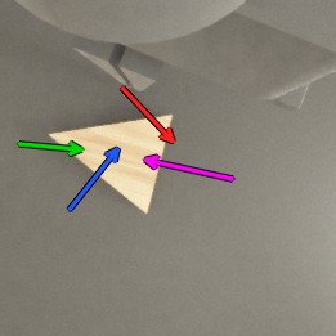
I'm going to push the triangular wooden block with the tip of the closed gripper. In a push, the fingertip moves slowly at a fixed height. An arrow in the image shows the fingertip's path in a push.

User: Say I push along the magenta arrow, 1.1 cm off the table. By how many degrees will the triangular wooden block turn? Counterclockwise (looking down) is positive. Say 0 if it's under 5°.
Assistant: 0
